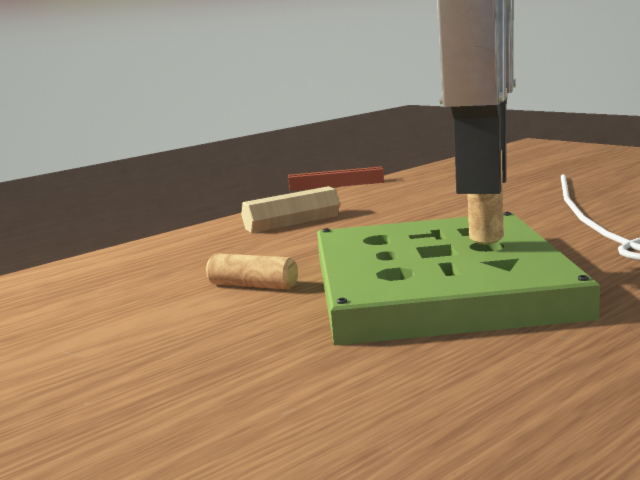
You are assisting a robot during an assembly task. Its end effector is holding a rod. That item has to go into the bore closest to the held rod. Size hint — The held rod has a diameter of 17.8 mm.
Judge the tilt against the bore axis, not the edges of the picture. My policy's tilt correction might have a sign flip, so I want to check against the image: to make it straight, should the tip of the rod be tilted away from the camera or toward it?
The tip should be tilted toward the camera.
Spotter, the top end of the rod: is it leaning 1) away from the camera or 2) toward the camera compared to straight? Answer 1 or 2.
2
